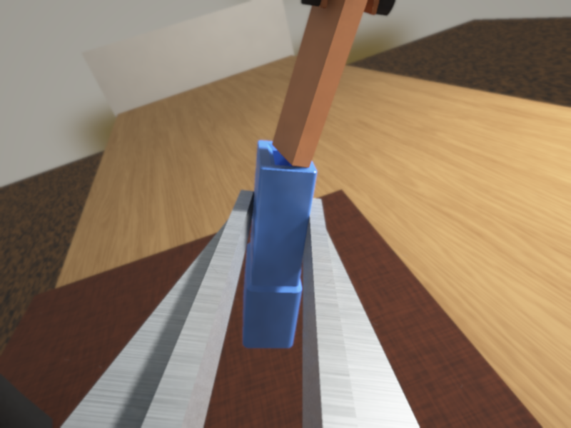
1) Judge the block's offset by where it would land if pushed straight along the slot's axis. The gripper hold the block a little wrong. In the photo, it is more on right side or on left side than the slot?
Right side
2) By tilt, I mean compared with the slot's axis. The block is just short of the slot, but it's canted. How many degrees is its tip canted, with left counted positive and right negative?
+10.5°
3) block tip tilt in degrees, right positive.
-10.5
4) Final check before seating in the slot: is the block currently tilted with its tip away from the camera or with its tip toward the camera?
It is tilted with its tip 2.1° toward the camera.
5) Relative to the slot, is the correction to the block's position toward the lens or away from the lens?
Away from the lens
